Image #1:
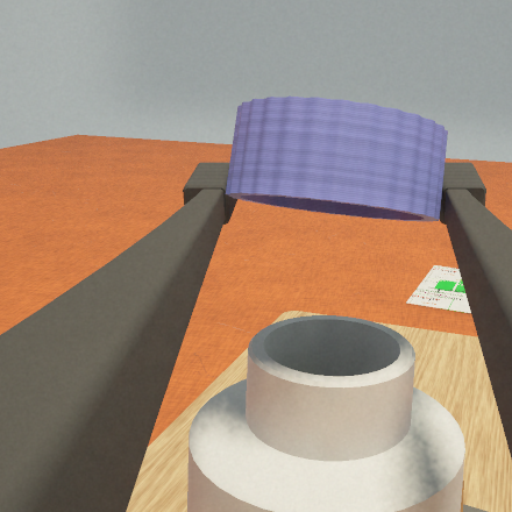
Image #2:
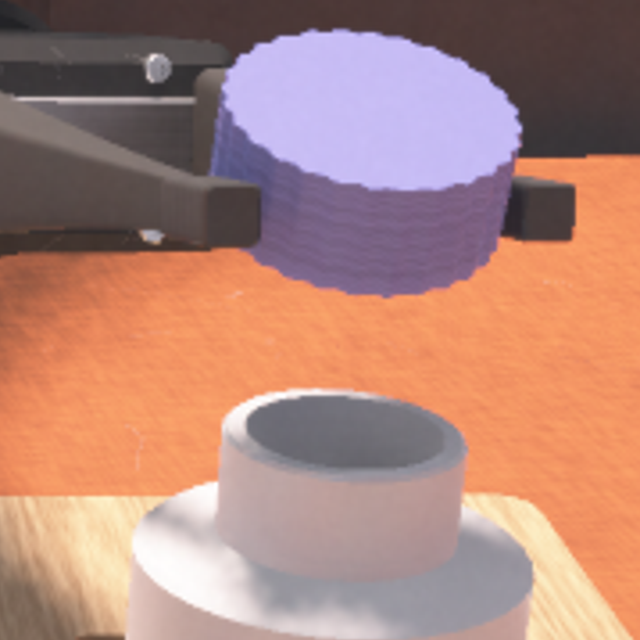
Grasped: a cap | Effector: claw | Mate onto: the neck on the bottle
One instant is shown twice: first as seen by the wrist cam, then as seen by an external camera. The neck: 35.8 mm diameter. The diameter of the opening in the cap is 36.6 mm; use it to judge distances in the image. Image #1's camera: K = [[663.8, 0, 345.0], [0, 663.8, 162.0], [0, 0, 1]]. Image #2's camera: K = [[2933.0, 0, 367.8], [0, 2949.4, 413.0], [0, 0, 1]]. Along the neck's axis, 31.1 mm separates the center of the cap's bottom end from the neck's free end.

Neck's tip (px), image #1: x=332, y=344
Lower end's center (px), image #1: x=332, y=208
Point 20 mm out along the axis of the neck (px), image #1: x=336, y=254
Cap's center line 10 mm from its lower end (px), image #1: x=338, y=158
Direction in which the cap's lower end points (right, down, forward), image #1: [-0.12, 0.98, -0.13]
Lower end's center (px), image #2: x=353, y=211
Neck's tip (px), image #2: x=345, y=431
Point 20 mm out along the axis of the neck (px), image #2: x=358, y=300
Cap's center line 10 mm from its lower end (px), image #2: x=364, y=152
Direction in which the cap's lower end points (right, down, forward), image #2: [-0.15, 0.80, 0.59]
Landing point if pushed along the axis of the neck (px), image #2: x=334, y=415
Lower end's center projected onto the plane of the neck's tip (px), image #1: x=324, y=356
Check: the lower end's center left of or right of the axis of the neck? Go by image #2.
Left
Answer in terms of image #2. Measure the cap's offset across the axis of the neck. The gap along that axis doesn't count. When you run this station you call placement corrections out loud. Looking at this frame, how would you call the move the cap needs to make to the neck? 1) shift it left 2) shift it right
2
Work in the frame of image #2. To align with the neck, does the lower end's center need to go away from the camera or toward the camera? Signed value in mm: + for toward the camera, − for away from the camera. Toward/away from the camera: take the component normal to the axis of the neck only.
6.0
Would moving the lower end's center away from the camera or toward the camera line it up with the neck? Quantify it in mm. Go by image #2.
Toward, 6.0 mm
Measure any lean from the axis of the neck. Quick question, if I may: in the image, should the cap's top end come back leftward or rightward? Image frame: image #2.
It should come back 4° leftward.
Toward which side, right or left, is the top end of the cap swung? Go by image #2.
right
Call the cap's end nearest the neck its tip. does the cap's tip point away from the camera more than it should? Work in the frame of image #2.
yes
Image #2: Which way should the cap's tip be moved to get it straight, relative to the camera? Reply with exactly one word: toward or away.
toward
